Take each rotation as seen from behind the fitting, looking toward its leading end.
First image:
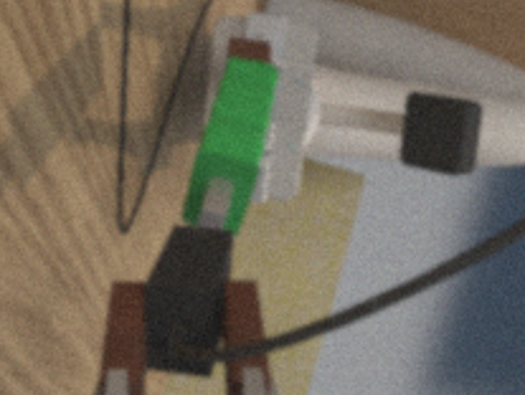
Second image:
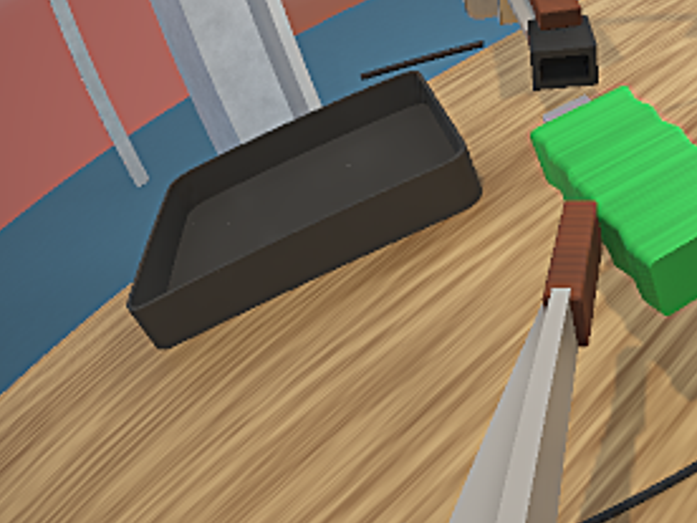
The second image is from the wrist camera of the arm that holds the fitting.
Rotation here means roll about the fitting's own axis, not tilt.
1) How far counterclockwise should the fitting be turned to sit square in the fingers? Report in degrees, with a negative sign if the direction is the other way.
-11
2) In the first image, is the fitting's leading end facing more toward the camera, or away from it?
toward
